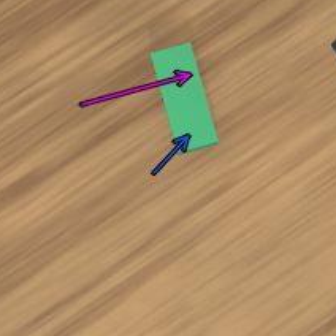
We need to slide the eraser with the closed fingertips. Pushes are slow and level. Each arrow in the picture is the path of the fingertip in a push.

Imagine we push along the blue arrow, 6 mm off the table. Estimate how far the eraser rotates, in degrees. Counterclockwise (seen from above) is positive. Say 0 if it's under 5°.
28
